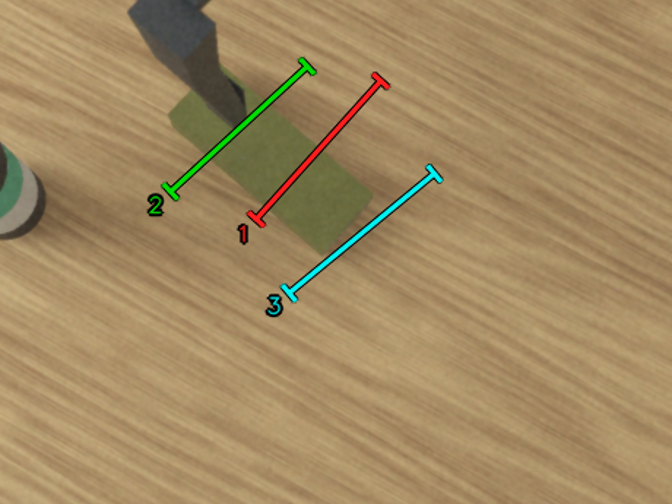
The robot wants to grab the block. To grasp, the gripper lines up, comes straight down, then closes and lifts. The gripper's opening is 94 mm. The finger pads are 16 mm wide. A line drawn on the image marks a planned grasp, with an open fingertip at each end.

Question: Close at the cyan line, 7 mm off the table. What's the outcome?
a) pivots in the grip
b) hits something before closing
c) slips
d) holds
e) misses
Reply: c
